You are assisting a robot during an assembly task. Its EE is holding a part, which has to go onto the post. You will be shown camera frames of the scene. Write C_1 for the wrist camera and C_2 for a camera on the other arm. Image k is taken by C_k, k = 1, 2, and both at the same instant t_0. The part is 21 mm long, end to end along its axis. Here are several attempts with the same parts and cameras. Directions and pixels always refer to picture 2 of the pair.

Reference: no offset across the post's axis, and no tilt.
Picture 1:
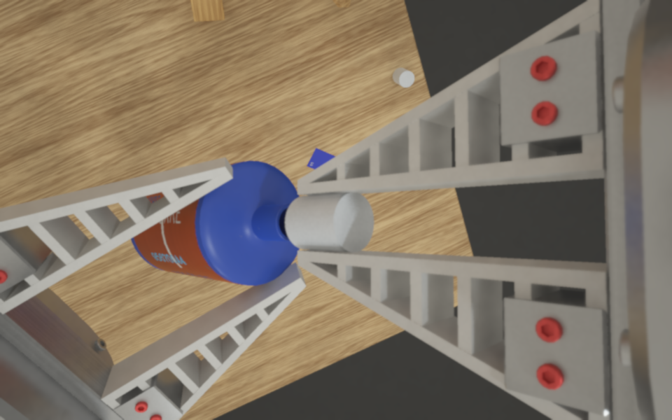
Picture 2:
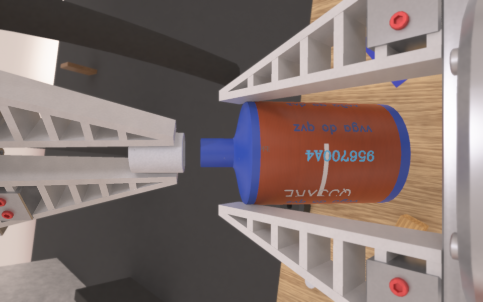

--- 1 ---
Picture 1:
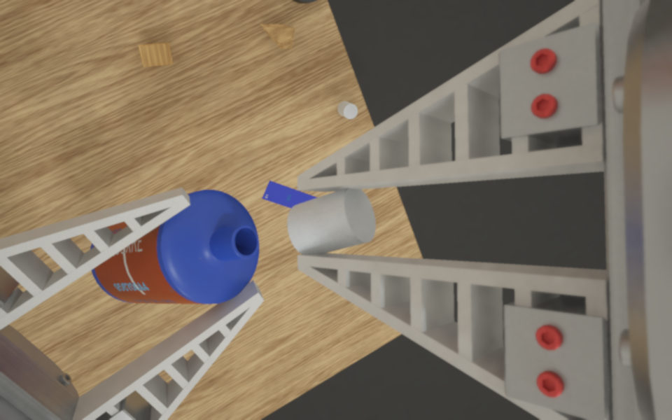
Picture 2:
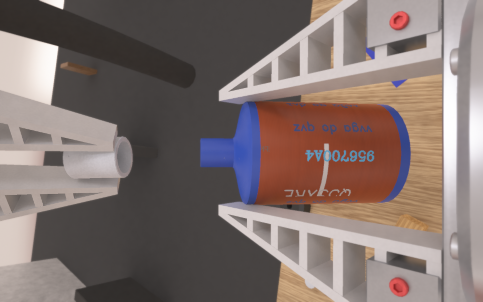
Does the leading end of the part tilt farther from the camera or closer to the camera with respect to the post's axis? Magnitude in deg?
closer, 10°
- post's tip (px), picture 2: [200, 152]
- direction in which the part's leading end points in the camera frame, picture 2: [1.00, -0.03, -0.06]

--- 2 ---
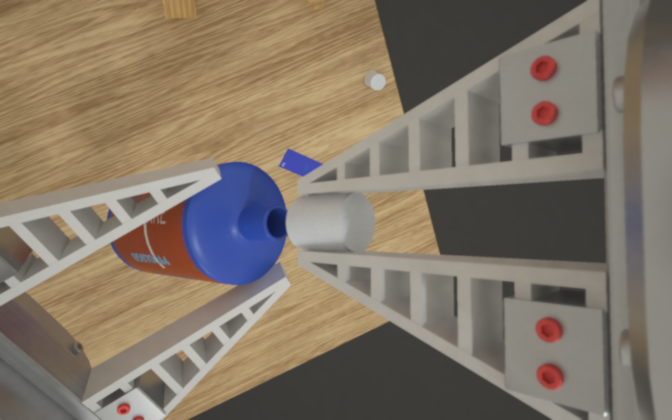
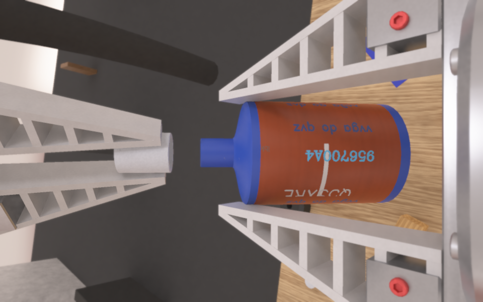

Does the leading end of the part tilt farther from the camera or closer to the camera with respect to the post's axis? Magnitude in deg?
0°
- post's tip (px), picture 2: [200, 152]
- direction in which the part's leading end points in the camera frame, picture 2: [0.99, 0.01, 0.11]

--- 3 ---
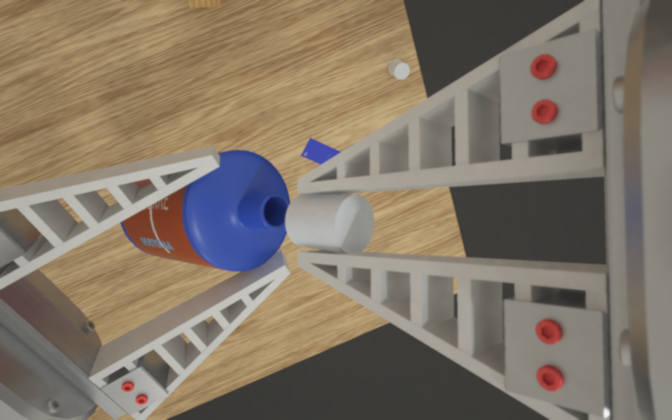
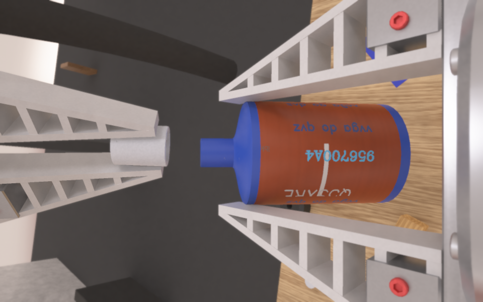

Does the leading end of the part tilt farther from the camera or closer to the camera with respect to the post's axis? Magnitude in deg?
farther, 1°
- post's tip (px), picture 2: [200, 152]
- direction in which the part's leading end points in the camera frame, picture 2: [0.99, 0.04, 0.13]

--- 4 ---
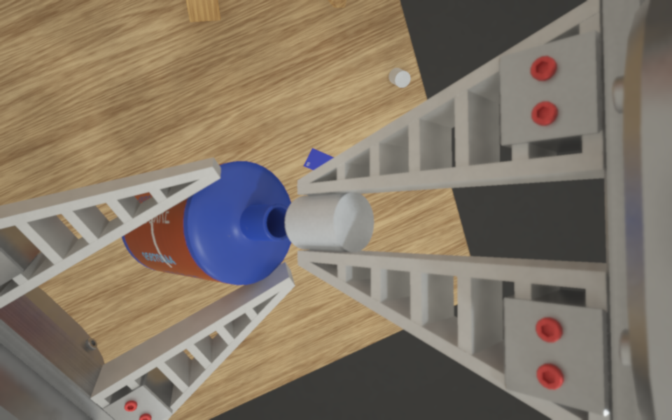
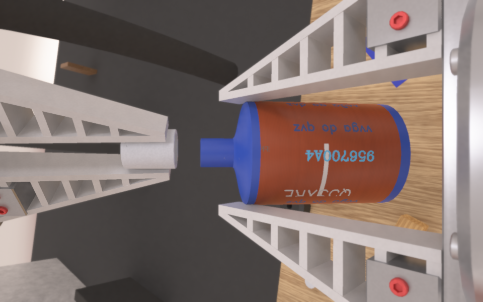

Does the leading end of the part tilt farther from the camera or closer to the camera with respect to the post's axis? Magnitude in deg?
0°
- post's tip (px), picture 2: [200, 152]
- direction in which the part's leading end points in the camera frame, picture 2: [0.99, 0.00, 0.11]
